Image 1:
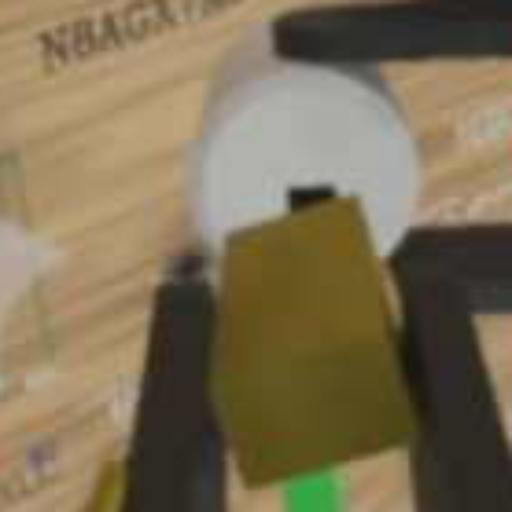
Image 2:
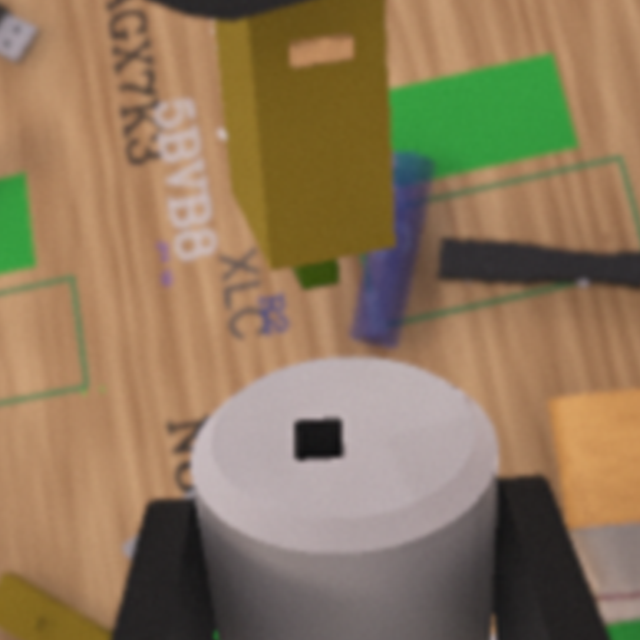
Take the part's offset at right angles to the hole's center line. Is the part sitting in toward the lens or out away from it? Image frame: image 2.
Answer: out
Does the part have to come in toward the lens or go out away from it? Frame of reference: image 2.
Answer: in
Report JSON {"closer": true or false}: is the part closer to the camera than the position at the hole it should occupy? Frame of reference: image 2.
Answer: {"closer": false}
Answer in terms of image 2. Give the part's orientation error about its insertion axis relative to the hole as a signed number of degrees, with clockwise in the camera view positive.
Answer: -14°
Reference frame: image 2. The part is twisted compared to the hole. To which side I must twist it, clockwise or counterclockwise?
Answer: Clockwise
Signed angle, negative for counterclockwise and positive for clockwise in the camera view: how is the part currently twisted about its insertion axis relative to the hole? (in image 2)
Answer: -14°
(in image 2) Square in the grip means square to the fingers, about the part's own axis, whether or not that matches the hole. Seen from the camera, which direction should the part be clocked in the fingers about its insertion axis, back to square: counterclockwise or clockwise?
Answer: clockwise
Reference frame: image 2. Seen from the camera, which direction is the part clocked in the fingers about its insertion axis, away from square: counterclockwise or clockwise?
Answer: counterclockwise
